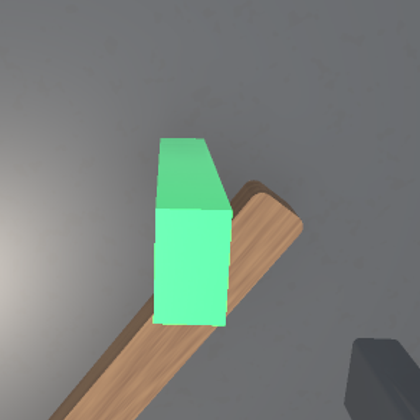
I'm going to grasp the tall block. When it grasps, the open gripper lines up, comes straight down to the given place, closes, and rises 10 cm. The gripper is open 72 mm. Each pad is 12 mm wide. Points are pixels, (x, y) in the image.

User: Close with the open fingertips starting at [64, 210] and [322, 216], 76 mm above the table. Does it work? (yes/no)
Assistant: yes
